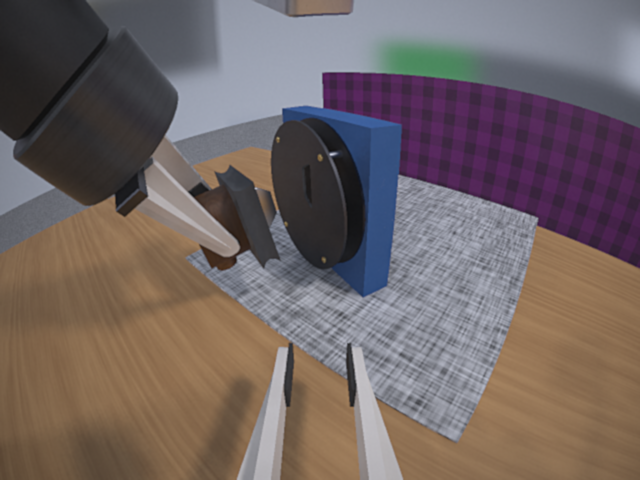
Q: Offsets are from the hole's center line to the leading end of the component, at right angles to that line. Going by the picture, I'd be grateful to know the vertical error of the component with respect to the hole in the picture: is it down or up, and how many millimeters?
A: Down, 5 mm
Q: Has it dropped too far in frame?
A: Yes
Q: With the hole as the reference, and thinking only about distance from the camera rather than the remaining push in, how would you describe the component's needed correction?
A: Closer to the camera
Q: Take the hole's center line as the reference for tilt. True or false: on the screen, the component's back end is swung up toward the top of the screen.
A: False
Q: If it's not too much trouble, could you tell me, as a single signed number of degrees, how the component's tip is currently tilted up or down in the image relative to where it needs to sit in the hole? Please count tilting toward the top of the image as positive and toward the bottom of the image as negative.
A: +9°
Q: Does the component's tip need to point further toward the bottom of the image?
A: Yes
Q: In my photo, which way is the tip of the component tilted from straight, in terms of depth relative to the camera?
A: Toward the camera
